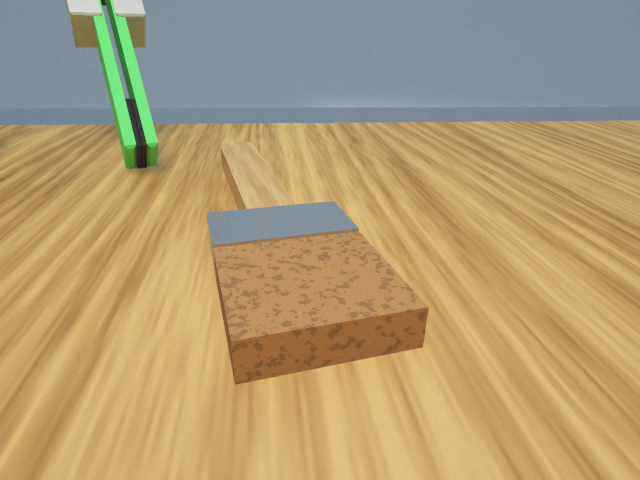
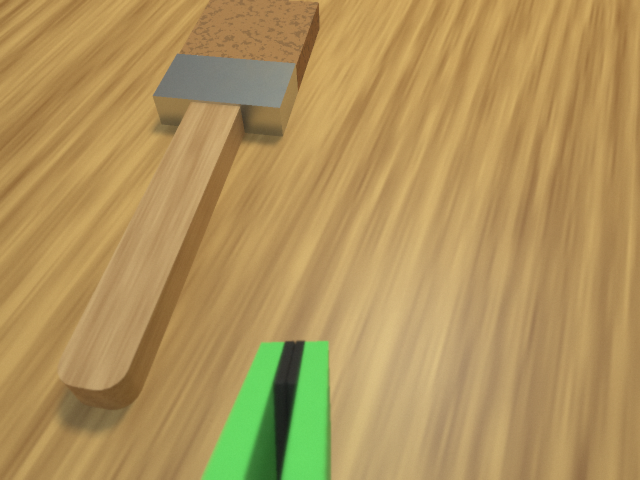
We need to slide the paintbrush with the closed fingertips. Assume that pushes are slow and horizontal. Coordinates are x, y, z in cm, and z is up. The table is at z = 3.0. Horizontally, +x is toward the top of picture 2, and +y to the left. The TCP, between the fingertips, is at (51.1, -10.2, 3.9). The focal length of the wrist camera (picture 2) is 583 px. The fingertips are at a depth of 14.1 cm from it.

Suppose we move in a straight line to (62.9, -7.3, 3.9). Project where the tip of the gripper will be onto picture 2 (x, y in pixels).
(226, 88)

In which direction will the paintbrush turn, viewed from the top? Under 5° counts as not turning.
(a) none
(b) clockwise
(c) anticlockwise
a

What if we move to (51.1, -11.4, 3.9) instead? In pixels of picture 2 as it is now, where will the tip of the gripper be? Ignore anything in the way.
(346, 385)
